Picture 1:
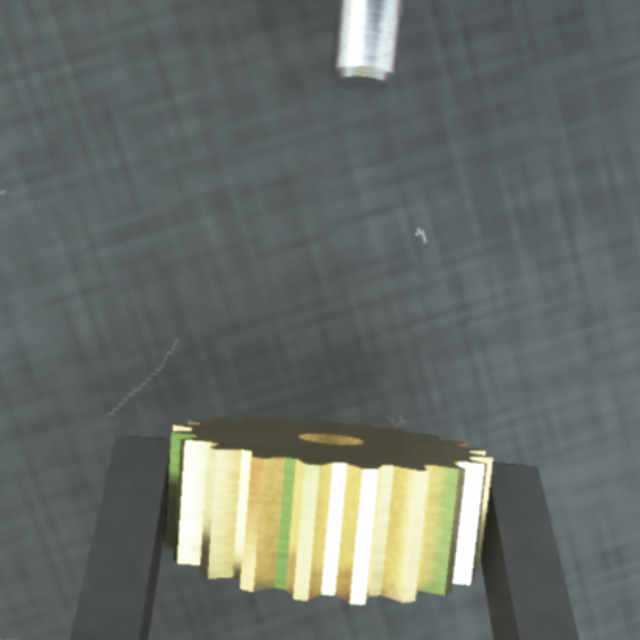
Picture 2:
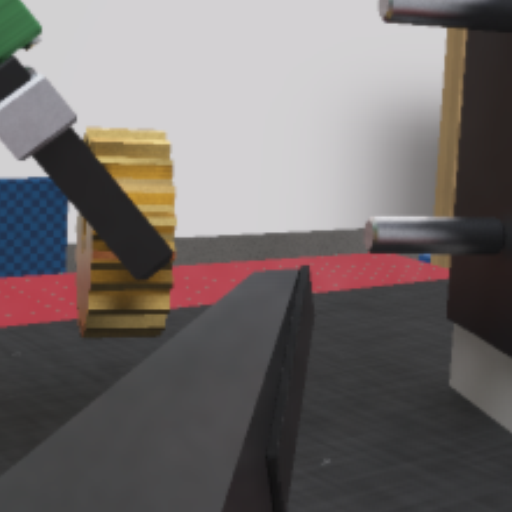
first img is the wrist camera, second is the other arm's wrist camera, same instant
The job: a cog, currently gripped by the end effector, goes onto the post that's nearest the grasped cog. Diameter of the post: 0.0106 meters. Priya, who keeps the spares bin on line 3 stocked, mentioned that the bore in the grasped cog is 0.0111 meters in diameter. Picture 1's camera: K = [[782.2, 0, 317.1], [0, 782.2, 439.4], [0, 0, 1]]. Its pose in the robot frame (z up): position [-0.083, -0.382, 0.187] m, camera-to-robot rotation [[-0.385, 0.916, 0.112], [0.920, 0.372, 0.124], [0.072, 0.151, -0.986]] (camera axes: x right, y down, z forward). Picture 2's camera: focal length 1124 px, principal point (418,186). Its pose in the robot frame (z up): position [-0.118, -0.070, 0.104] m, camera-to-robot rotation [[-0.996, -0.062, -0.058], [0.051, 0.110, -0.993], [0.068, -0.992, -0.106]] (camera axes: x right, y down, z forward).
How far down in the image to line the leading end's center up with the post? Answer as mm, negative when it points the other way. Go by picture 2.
0
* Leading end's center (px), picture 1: (331,439)
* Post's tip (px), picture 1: (362,84)
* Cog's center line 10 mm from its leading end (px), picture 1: (326,496)
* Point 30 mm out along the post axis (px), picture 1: (345,275)
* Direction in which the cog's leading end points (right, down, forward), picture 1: [0.09, -0.99, -0.14]
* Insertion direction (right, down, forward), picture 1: [0.08, -0.99, -0.14]
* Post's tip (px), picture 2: (368,235)
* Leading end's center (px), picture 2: (160,232)
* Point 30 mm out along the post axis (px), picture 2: (263,233)
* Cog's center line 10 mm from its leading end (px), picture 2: (120,232)
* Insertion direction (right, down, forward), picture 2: [0.93, 0.03, 0.36]
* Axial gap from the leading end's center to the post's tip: 57 mm
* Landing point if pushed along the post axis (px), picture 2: (368,235)
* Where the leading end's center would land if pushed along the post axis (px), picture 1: (362,84)
